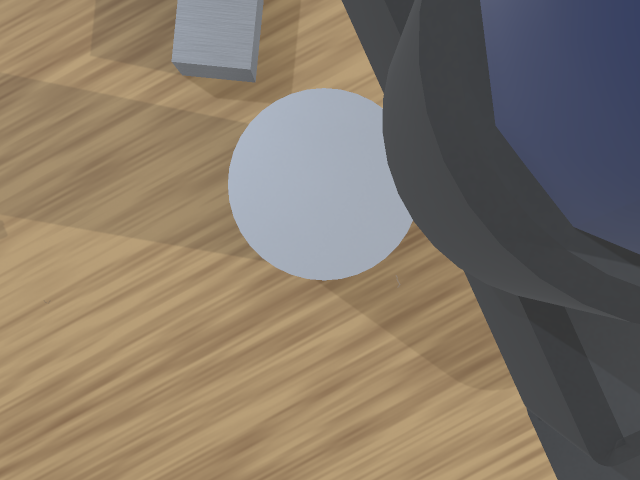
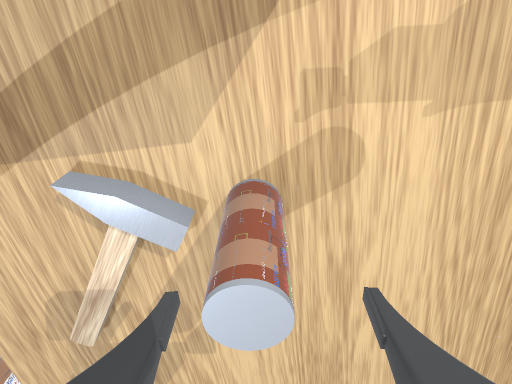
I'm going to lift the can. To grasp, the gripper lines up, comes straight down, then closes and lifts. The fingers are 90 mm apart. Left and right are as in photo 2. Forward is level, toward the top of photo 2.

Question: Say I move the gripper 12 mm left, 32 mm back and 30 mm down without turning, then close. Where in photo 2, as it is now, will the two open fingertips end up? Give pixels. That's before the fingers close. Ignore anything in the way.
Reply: (178, 297) and (322, 295)

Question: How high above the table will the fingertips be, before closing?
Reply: 116 mm

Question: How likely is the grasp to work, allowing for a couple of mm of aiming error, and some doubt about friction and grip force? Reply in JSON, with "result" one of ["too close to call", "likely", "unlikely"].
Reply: {"result": "likely"}
